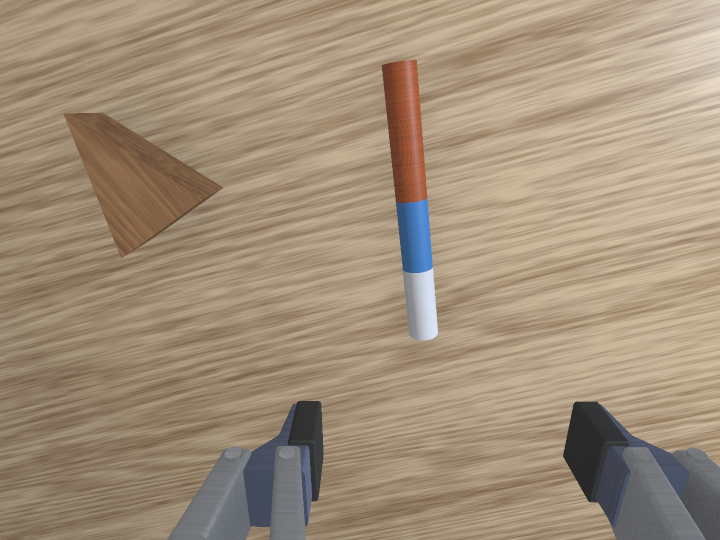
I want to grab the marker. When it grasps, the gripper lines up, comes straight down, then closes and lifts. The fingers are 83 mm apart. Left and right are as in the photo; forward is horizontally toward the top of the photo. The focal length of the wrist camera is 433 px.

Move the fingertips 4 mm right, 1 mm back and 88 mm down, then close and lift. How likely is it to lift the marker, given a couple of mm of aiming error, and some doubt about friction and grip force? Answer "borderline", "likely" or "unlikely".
unlikely

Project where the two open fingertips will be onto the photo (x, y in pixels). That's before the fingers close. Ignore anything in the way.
(345, 315) and (501, 315)

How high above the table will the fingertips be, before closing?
19 mm

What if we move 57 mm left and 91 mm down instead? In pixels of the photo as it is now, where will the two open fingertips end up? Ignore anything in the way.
(232, 311) and (386, 310)

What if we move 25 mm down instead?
(328, 384) and (539, 385)

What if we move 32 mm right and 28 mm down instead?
(409, 380) and (617, 380)
